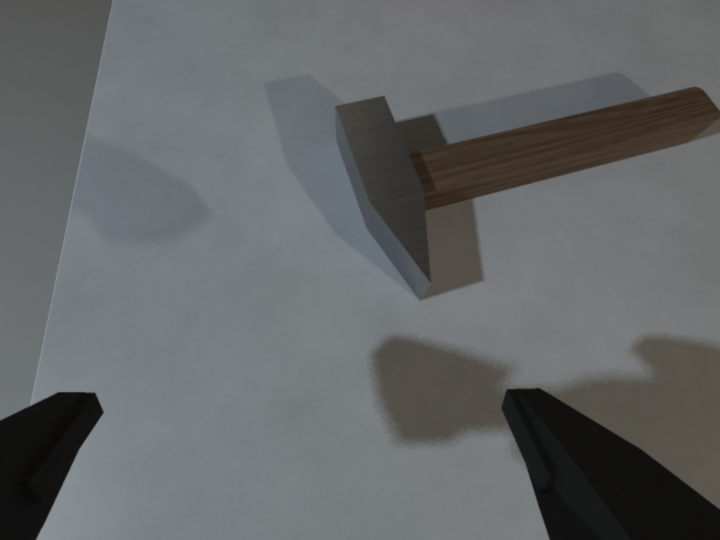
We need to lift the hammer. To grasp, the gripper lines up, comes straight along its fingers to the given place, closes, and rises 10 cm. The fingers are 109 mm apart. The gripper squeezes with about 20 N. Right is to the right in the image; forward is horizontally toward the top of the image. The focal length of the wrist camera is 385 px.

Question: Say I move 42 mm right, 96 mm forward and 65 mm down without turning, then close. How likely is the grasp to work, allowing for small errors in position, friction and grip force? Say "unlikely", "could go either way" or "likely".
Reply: likely
